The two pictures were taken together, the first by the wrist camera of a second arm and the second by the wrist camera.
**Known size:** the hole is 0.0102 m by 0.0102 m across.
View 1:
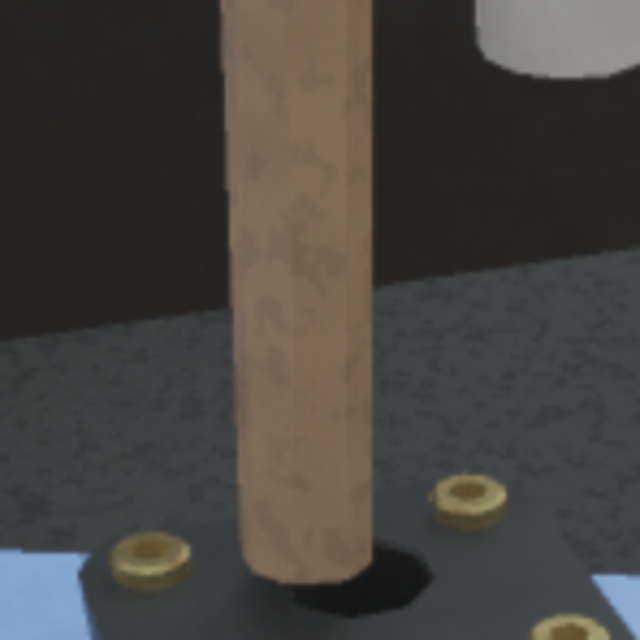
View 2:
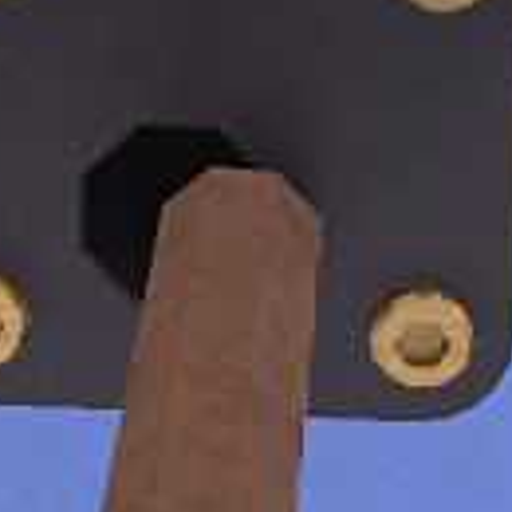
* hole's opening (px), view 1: (358, 576)
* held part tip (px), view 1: (306, 560)
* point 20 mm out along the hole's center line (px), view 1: (333, 322)
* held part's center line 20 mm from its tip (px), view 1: (301, 288)
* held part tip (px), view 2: (241, 240)
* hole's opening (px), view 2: (175, 215)
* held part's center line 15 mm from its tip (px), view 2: (221, 375)
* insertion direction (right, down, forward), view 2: [0.02, -0.16, 0.99]
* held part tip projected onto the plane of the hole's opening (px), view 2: (239, 227)
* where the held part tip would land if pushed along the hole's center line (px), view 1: (309, 581)
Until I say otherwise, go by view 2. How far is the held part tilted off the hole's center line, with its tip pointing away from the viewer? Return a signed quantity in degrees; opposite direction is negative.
-5
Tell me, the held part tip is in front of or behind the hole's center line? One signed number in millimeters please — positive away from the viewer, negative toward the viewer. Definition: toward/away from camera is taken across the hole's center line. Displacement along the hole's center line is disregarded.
1.1
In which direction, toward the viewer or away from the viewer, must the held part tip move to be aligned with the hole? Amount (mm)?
1.1 mm toward
